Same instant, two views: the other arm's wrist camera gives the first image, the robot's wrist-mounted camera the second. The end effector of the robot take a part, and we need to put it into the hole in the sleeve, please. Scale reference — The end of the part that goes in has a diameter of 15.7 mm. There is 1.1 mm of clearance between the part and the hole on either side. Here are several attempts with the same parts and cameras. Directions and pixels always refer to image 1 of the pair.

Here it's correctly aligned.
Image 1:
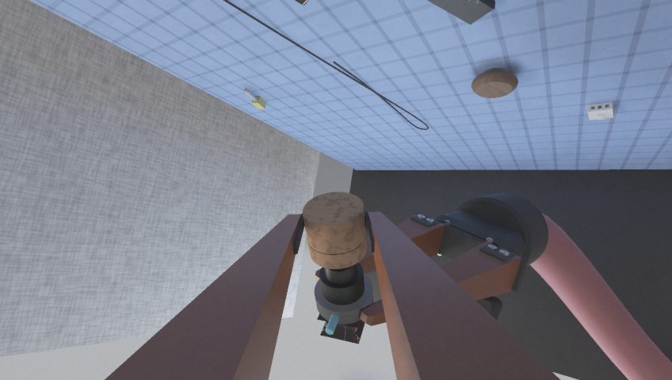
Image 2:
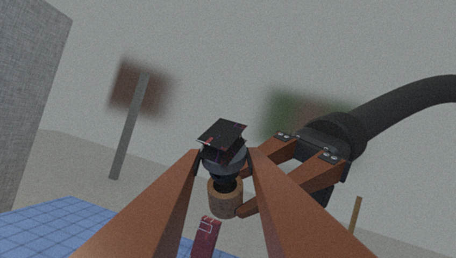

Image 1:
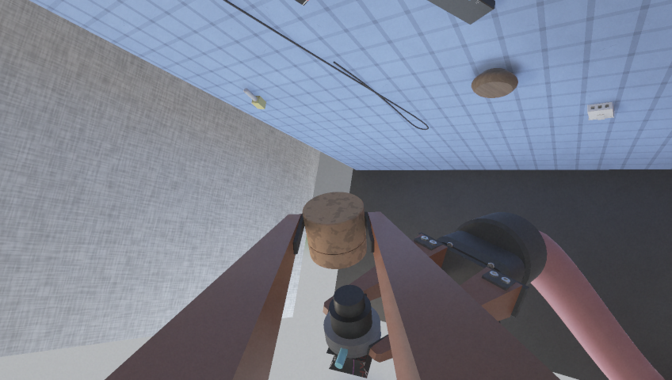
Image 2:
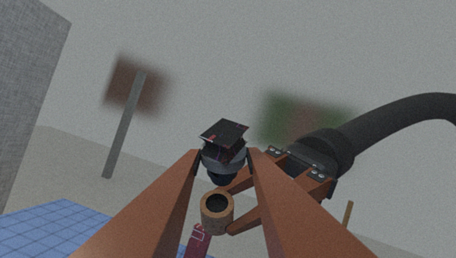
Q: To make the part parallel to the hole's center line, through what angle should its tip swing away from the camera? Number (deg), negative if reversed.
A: -4
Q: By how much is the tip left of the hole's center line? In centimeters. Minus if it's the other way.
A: -0.22
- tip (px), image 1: x=348, y=294
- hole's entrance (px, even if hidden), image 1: x=338, y=249

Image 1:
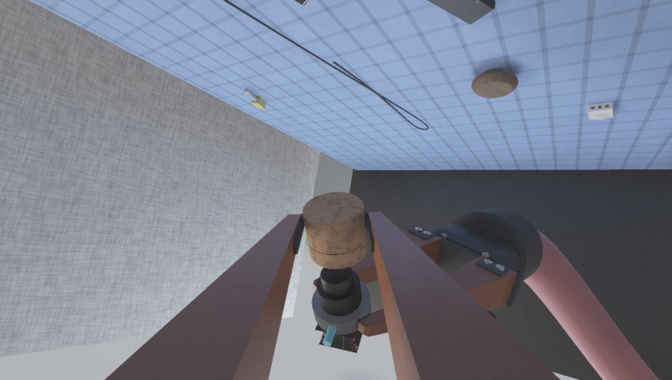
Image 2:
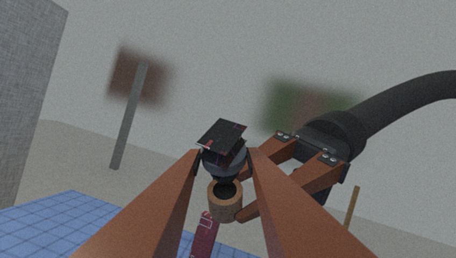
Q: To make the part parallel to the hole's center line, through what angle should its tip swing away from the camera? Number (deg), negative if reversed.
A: 2
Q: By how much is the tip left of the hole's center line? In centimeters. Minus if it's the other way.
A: 0.25
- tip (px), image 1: x=336, y=272
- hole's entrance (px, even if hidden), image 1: x=338, y=249

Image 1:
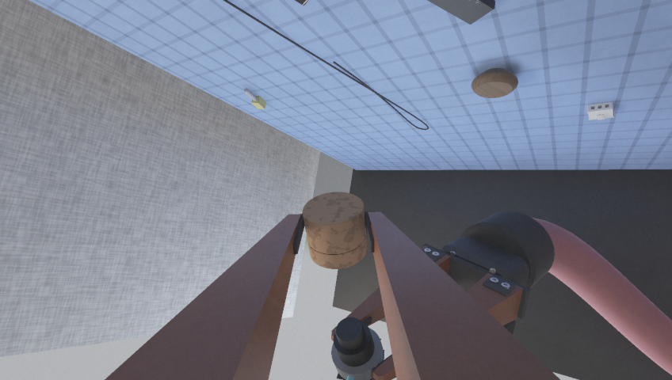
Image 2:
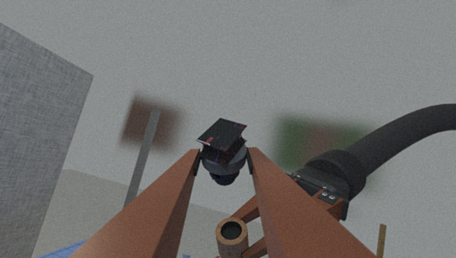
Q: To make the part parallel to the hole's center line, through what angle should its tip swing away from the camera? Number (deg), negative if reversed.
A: 1
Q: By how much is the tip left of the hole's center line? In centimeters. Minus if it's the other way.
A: -0.02
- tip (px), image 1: x=348, y=328
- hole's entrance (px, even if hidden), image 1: x=338, y=249

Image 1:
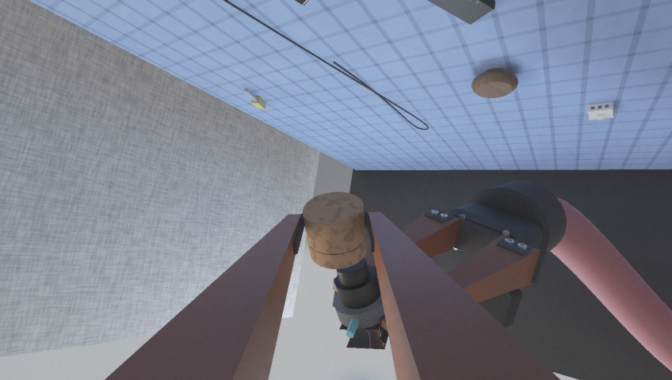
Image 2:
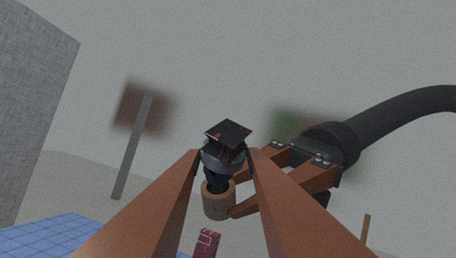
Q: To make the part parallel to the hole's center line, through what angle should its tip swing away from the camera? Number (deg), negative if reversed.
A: -13
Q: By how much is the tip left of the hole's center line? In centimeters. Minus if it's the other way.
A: -0.51
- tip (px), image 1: x=350, y=264
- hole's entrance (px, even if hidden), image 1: x=338, y=249
